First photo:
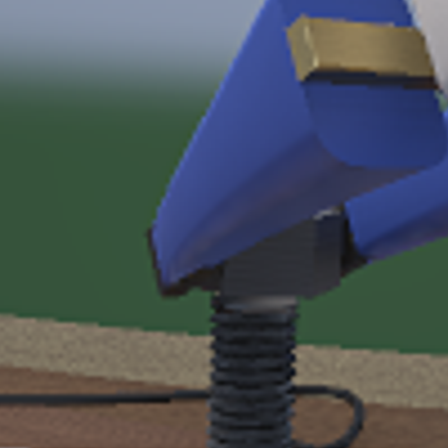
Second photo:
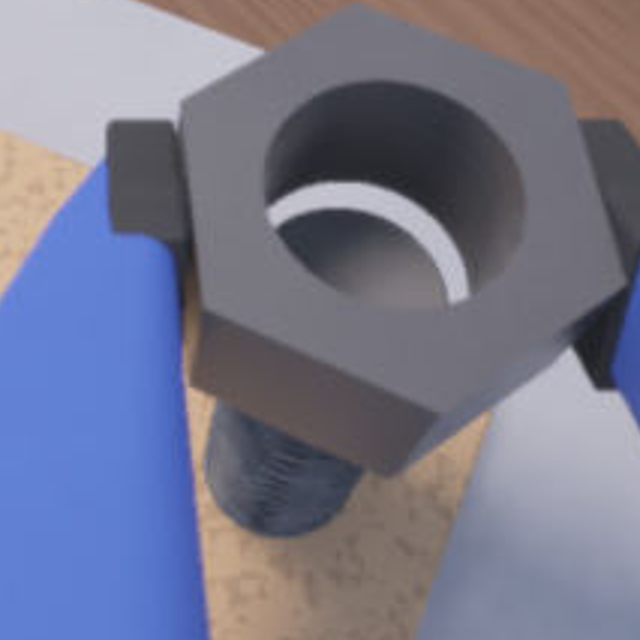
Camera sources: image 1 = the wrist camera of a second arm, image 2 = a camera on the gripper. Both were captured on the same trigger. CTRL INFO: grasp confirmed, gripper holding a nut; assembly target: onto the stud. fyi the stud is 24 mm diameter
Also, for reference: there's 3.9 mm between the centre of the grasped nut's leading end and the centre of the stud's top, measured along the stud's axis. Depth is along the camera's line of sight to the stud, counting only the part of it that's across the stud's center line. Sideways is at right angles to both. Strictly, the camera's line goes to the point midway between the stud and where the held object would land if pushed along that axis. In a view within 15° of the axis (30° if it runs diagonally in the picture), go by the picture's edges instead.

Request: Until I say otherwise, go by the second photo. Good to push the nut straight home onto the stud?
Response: Yes. It's lined up and straight, so push it straight on.

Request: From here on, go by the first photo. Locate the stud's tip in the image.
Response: [255, 298]

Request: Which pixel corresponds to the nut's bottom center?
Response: [256, 284]

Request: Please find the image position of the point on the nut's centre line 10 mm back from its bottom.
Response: [258, 246]

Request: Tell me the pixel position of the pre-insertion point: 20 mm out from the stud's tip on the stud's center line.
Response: [258, 223]

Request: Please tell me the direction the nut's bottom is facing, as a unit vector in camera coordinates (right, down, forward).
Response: [-0.07, 1.00, 0.04]

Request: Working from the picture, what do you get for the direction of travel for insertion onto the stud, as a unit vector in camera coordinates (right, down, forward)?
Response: [-0.05, 1.00, 0.03]

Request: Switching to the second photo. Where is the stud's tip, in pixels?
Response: [347, 293]

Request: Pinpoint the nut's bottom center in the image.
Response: [353, 280]

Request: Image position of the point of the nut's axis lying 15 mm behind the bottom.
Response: [382, 215]

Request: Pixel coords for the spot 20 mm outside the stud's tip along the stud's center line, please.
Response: [383, 205]

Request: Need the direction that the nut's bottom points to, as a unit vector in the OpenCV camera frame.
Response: [-0.01, 0.49, 0.87]

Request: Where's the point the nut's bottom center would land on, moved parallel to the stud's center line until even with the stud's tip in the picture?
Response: [347, 296]

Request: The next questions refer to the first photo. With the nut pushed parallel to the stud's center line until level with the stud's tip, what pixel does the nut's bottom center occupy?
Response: [255, 298]

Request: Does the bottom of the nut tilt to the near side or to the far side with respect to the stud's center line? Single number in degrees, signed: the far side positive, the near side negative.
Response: 0
